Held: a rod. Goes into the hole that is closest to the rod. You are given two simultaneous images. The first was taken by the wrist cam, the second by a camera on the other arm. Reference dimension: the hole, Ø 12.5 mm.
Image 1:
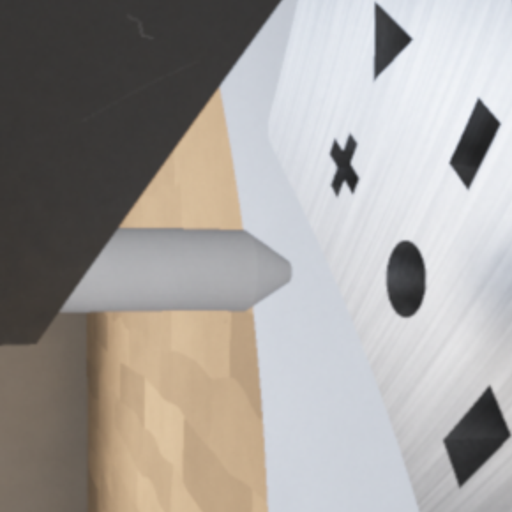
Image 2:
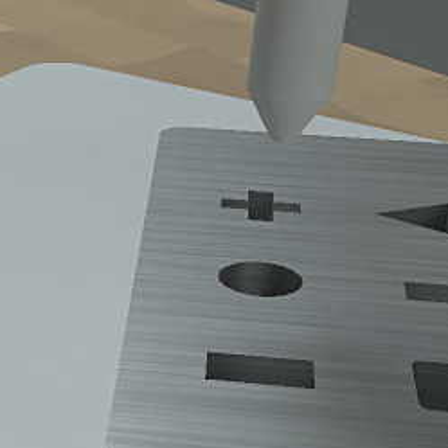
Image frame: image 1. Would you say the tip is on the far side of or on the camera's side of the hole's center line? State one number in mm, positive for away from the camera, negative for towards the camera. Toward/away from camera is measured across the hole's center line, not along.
-0.1
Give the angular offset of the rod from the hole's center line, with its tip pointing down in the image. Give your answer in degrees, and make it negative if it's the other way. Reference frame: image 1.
0
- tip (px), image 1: (288, 271)
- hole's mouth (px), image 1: (405, 279)
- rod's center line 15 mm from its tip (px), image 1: (192, 269)
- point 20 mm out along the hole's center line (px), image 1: (294, 273)
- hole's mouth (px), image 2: (260, 278)
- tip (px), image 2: (282, 139)
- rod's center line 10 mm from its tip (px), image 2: (292, 67)
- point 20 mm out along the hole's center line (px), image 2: (279, 147)
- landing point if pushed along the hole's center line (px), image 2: (262, 278)
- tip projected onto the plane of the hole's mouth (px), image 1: (405, 277)
